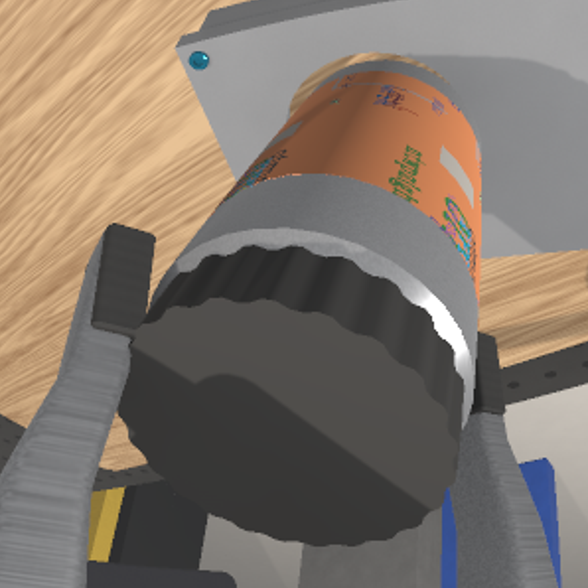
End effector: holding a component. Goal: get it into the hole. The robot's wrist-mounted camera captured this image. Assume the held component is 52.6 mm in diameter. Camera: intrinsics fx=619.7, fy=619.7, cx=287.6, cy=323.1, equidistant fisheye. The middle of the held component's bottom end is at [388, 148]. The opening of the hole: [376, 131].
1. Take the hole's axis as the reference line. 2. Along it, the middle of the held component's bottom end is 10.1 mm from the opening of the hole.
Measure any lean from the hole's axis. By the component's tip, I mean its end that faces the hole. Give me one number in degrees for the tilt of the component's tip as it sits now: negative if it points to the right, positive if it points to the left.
-8°
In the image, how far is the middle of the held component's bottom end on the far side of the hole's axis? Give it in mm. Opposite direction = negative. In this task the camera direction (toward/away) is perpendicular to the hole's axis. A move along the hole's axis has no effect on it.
-1.4
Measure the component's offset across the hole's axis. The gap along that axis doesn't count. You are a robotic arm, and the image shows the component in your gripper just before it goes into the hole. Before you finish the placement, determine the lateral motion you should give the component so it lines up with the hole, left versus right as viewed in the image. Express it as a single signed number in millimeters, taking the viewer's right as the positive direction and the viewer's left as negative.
-3.3 mm
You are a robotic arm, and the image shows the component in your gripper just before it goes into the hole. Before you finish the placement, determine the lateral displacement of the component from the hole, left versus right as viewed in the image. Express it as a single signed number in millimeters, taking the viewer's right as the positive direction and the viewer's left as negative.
+3.3 mm
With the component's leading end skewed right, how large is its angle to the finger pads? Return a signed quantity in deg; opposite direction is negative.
+26
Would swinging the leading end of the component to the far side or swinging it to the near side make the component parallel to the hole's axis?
Near side
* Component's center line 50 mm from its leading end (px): [356, 233]
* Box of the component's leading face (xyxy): [304, 65, 474, 223]
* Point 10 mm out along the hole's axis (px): [376, 151]
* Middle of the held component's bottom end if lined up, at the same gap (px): [376, 152]
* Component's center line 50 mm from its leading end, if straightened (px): [387, 282]
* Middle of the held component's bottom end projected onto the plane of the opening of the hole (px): [387, 127]
